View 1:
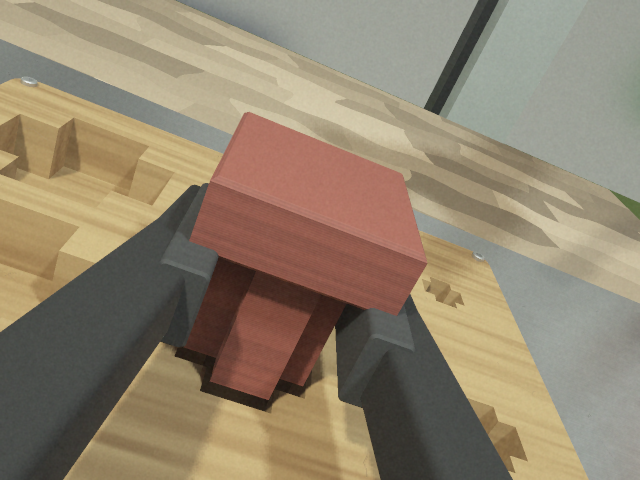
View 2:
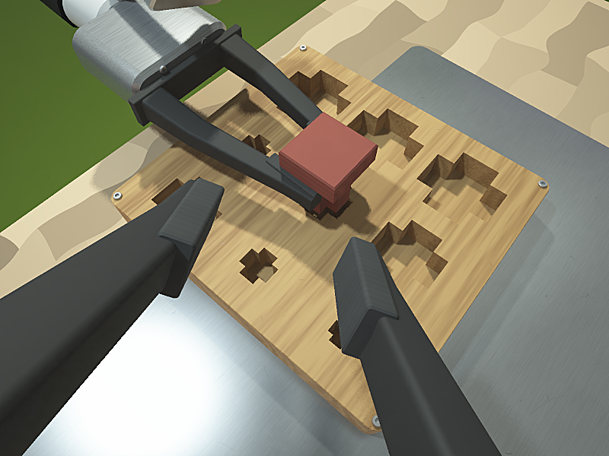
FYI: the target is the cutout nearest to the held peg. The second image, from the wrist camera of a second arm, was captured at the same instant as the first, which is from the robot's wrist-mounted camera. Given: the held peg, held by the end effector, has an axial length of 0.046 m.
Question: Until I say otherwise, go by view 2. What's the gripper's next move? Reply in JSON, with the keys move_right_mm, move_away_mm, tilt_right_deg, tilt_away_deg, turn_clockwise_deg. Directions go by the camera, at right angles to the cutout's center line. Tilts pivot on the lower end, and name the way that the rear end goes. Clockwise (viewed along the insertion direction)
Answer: {"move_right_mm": 0.3, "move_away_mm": -0.5, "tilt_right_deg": 0, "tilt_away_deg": 0, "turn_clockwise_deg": 0}
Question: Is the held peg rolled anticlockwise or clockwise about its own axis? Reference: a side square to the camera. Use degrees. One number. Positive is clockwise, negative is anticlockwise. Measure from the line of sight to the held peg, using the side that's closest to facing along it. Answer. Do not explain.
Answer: +35
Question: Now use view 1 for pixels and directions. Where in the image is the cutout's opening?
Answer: (247, 352)
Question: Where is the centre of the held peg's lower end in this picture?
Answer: (248, 348)
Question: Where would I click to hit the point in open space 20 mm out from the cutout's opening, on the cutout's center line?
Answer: (277, 284)
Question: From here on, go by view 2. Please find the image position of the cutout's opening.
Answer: (325, 196)
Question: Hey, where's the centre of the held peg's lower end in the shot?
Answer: (325, 194)
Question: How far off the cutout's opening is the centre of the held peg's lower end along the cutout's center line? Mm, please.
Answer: 2 mm
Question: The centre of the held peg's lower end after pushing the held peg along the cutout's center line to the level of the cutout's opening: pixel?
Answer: (325, 195)
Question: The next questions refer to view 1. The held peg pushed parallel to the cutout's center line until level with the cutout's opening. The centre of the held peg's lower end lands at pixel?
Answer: (245, 353)
